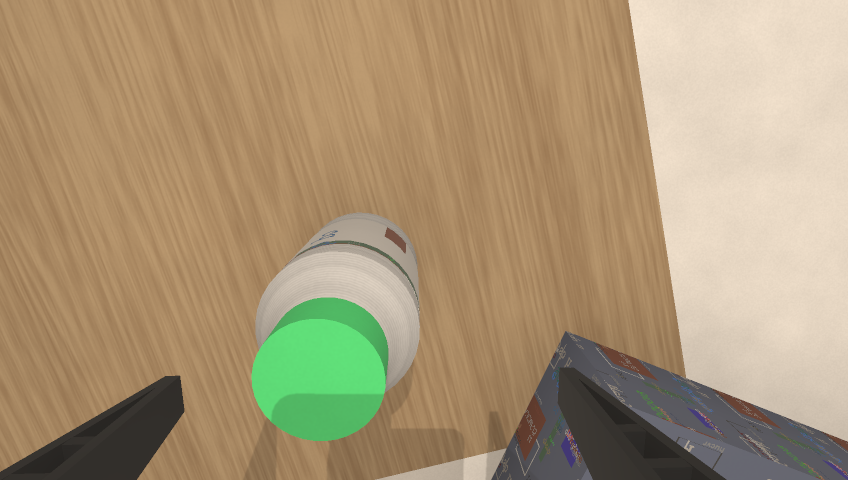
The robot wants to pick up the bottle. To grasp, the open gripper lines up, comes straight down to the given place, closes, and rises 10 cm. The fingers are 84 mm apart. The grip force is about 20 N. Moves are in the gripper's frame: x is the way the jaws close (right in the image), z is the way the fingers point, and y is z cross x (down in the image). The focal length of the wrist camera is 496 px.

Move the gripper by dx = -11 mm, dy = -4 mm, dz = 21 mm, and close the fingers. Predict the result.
It's held firmly, and lifts cleanly.

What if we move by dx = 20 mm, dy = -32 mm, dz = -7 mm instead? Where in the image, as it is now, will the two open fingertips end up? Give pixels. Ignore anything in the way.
[248, 261] and [673, 254]

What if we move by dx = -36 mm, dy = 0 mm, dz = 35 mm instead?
[110, 334] and [400, 328]

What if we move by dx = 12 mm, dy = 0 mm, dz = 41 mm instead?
[284, 323] and [559, 318]

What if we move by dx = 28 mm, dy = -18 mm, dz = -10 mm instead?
[293, 330] and [717, 322]

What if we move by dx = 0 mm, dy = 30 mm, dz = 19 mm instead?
[227, 458] and [533, 451]

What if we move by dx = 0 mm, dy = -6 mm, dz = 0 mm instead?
[178, 367] and [558, 359]
